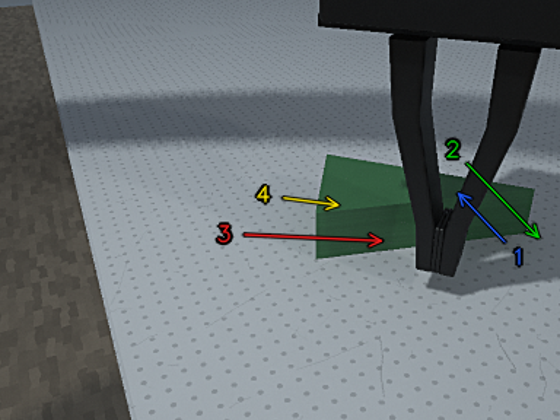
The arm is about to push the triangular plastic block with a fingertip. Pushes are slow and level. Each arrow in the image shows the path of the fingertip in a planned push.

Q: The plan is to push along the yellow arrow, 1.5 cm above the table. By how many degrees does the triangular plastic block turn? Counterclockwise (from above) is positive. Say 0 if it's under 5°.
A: 0
